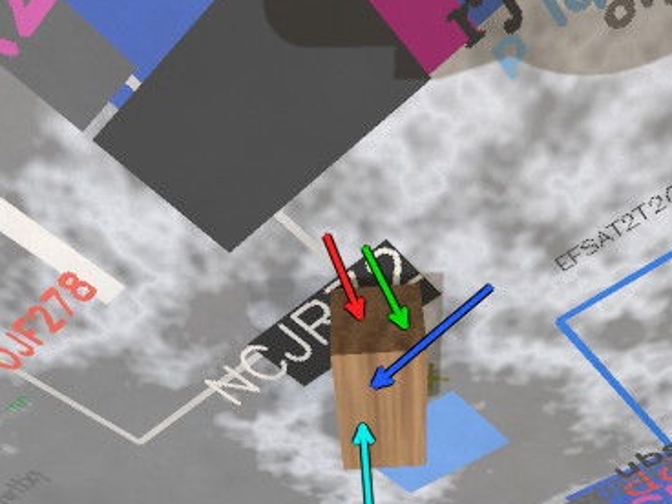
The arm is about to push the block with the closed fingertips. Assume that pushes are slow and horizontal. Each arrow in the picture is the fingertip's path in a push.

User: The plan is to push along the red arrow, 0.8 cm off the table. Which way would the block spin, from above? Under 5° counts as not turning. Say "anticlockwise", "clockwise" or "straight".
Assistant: straight
